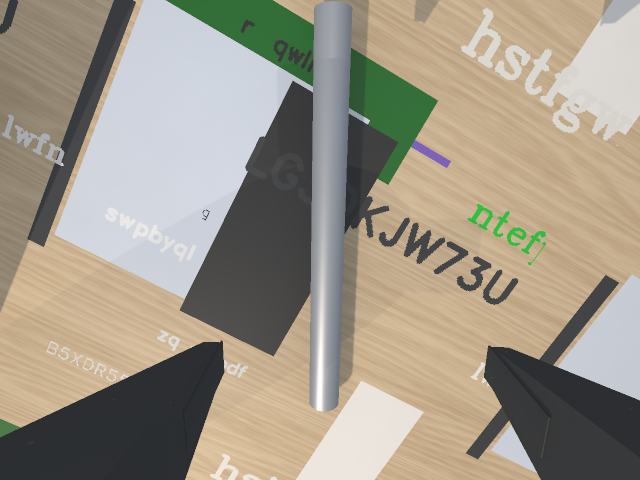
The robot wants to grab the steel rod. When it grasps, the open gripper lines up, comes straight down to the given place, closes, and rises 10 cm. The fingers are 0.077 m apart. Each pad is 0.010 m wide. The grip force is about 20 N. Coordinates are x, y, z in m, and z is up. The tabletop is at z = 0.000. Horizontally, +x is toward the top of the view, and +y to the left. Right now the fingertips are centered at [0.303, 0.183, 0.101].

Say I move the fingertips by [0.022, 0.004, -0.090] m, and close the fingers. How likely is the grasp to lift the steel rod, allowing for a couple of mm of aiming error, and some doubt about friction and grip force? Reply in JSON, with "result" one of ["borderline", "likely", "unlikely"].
{"result": "borderline"}

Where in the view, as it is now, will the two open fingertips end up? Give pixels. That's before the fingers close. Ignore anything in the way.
[259, 223] and [406, 225]

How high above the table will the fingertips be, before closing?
0.011 m
